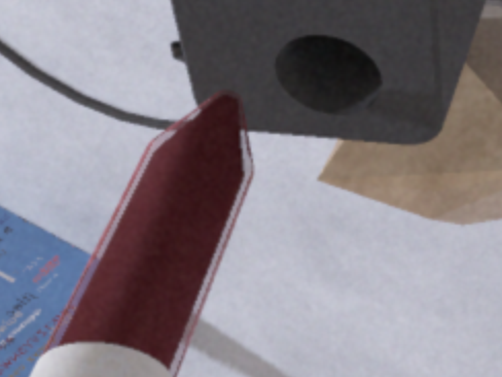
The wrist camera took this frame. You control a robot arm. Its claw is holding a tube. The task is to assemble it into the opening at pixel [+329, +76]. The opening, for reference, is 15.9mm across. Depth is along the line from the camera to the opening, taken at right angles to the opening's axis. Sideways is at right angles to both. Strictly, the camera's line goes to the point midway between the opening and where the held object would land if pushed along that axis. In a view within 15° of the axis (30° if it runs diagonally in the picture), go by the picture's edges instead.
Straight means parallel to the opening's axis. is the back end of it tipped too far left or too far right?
right
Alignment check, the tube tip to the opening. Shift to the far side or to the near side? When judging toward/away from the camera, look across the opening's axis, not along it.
Near side
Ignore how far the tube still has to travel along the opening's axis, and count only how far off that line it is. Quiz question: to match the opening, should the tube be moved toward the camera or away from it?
Toward it
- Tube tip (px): (229, 98)
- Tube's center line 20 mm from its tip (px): (181, 206)
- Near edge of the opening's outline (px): (349, 41)
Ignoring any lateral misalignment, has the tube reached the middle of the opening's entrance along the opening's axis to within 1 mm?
No
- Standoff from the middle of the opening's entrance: 4.5 mm
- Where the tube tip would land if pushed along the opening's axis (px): (241, 78)
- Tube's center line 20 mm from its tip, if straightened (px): (166, 199)
